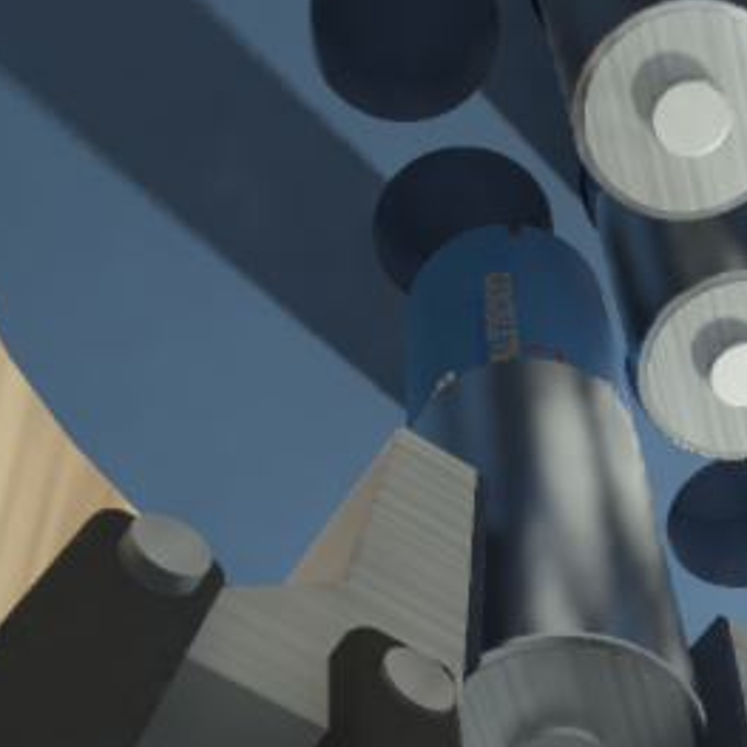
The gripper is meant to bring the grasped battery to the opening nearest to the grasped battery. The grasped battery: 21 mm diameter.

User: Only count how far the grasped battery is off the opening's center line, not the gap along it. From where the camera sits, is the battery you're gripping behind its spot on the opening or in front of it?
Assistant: In front
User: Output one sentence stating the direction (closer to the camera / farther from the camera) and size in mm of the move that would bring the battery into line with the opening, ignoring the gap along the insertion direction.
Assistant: Move it 5 mm farther from the camera.
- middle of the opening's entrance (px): (463, 231)
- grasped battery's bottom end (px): (505, 313)
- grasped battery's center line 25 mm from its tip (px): (519, 430)
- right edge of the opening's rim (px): (553, 223)
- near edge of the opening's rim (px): (455, 146)
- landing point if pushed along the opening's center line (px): (492, 193)
